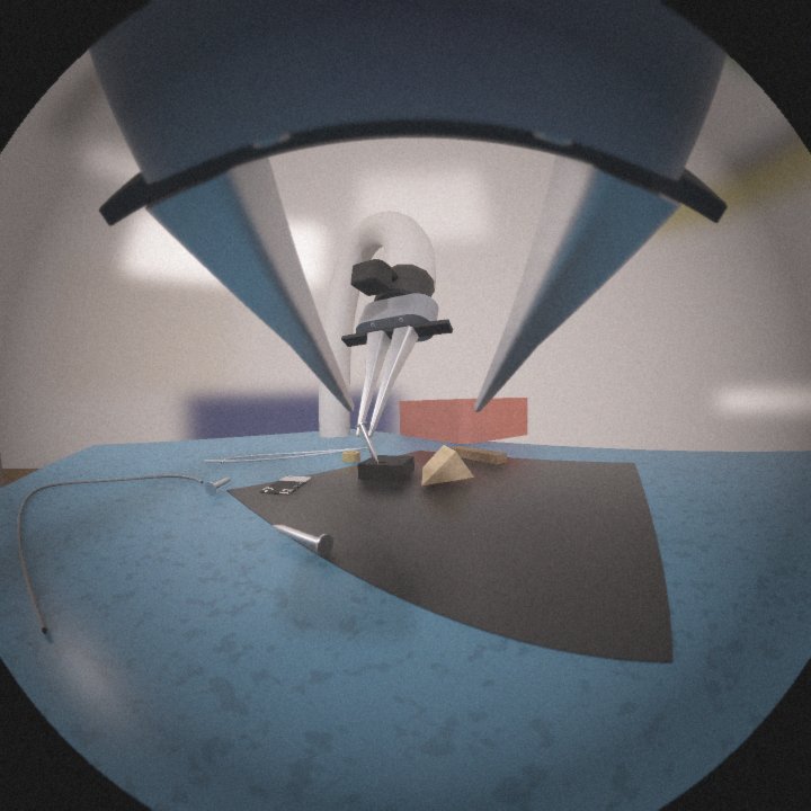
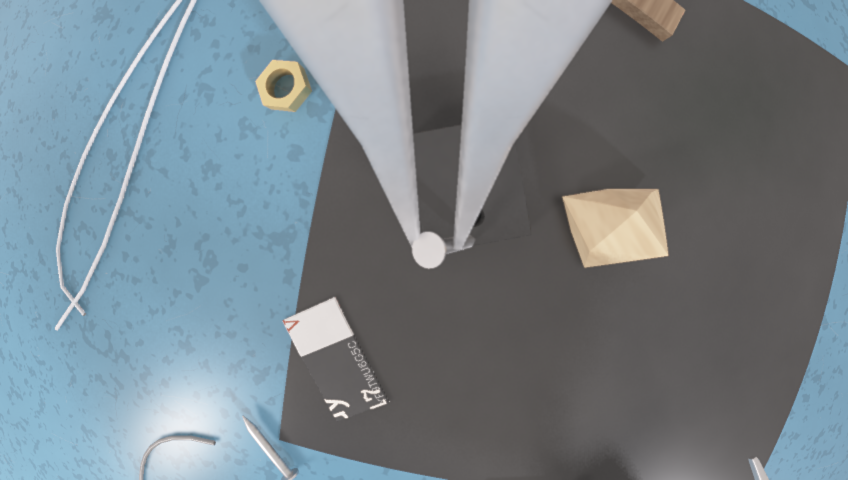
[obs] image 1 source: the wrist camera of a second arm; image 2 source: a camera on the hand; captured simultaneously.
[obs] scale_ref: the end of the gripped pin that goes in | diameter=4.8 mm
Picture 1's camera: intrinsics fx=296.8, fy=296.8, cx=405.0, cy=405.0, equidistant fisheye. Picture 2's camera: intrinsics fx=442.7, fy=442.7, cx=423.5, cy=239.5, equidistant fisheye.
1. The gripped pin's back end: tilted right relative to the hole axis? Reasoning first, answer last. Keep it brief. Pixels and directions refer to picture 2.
Tip at x=474, y=239
30 mm back along its center line: x=440, y=247
If it were straight, that would be at x=483, y=249
The difference has a component of 42.6 px left
At about 3.27 px/mm, that's 42.6 / 3.27 = 13.0 mm
Its back end leans asin(13.0 / 30) = 26° that way, so its tip points right
Answer: no

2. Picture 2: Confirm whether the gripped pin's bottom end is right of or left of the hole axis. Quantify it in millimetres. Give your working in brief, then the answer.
Tip at x=474, y=239, hole at x=474, y=216
Gap along the axis ≈ 0.3 mm
Pushed straight in, it lands at x=474, y=239
Its miss has a component of 0.6 px right
Scale that way ≈ 2.7 px/mm
Offset = 0.6 / 2.7 = 0.2 mm
Answer: 0.2 mm right

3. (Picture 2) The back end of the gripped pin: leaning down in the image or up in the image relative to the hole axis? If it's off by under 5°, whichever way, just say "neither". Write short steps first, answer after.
Tip at x=474, y=239
30 mm back along its center line: x=440, y=247
If it were straight, that would be at x=483, y=249
The difference has a component of 0.5 px up in the image
At about 3.26 px/mm, that's 0.5 / 3.26 = 0.2 mm
Its back end leans asin(0.2 / 30) = 0° that way
Answer: neither

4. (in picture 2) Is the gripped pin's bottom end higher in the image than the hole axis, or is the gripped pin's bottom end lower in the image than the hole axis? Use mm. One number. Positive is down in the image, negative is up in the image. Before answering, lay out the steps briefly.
Tip at x=474, y=239, hole at x=474, y=216
Gap along the axis ≈ 0.3 mm
Pushed straight in, it lands at x=474, y=239
Its miss has a component of 22.8 px down in the image
Scale that way ≈ 2.7 px/mm
Offset = 22.8 / 2.7 = 8.4 mm
Answer: 8.4
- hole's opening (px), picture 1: x=382, y=462
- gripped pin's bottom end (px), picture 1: x=377, y=463
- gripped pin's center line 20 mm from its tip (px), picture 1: x=368, y=442
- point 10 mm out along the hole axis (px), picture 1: x=382, y=451
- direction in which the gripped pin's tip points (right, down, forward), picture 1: [0.41, 0.89, -0.19]
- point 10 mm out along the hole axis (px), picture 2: x=476, y=217
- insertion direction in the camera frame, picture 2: [0.03, -0.10, 0.99]
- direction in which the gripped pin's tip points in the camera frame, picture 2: [0.46, -0.08, 0.88]
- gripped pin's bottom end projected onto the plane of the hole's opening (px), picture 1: x=377, y=463
